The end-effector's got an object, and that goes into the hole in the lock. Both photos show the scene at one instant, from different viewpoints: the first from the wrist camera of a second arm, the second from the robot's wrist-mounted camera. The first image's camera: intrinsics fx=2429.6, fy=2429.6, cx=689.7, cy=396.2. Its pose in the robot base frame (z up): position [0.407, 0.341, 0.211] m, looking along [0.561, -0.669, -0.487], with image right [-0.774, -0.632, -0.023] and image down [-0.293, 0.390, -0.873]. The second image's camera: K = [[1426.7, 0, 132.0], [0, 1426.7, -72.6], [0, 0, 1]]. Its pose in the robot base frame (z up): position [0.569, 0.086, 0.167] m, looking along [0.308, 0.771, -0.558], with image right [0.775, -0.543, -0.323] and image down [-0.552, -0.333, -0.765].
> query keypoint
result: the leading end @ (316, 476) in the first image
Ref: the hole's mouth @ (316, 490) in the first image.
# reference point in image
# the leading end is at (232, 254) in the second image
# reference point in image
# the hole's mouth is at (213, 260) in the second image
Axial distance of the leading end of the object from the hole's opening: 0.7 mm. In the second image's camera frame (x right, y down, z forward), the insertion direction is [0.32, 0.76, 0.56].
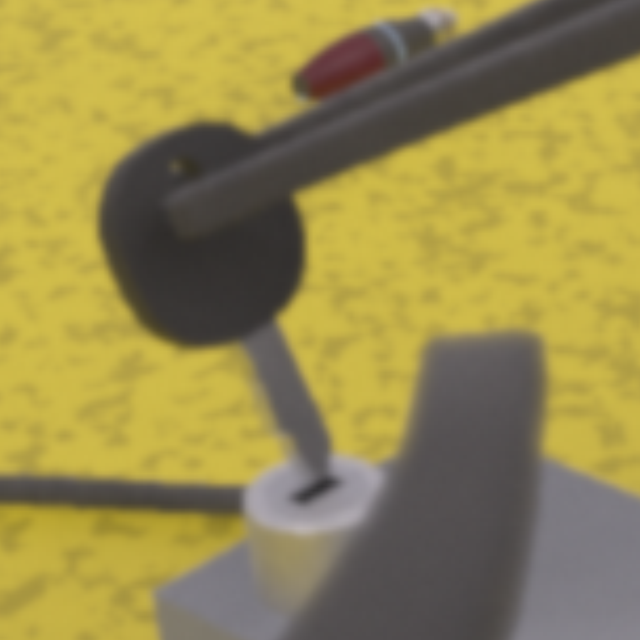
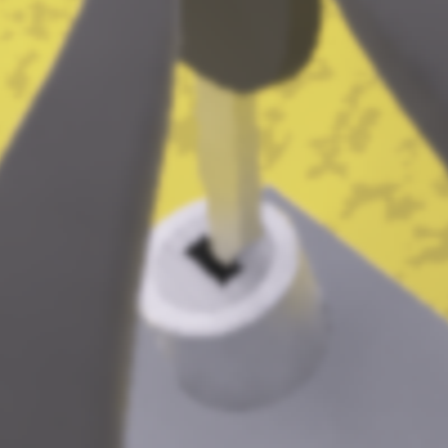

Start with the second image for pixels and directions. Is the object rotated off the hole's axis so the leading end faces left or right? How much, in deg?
Left, 18.1 degrees
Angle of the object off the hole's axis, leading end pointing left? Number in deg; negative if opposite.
18.1
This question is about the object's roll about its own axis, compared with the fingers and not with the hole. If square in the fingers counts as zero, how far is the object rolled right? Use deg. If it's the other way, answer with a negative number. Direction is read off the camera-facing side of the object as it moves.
31.8
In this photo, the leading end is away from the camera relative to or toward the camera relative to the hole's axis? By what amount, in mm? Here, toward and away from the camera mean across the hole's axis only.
Toward, 1 mm
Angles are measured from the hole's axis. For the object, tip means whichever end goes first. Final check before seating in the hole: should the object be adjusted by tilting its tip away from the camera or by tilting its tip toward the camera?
It should be adjusted by tilting its tip 12.2° away from the camera.
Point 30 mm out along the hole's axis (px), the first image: (290, 264)
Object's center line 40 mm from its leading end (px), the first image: (176, 172)
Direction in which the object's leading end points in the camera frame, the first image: [0.36, 0.88, 0.31]
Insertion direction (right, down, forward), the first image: [0.02, 0.87, 0.49]
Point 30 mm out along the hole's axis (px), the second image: (113, 41)
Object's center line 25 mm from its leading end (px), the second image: (220, 21)
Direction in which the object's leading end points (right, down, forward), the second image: [0.07, 0.94, 0.34]
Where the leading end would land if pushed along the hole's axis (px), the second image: (234, 258)
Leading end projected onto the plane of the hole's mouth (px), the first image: (317, 480)
